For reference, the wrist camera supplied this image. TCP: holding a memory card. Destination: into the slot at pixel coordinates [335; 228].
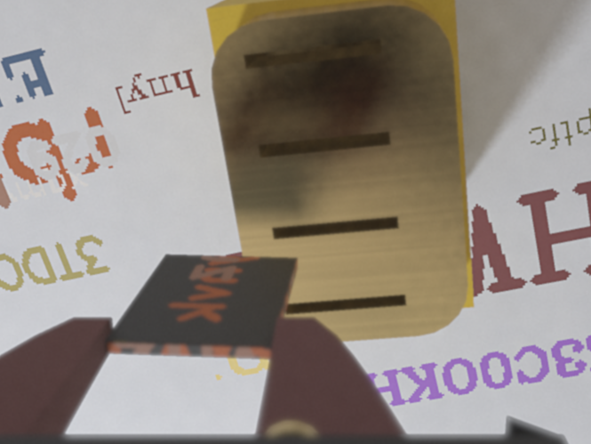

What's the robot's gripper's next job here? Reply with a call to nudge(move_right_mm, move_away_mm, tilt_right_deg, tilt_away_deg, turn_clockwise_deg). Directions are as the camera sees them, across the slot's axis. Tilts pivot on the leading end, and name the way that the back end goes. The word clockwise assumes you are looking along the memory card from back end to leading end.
nudge(16.5, -7.5, 0, 1, -7)
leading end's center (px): [231, 260]
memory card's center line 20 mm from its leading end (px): [206, 311]
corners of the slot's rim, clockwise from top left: [271, 227], [397, 216], [398, 228], [273, 239]
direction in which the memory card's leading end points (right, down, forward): [0.07, -0.35, 0.93]
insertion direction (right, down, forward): [0.07, -0.37, 0.93]
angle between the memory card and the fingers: 5.1 deg
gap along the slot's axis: 12 mm
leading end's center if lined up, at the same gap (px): [330, 252]
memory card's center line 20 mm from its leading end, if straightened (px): [207, 313]
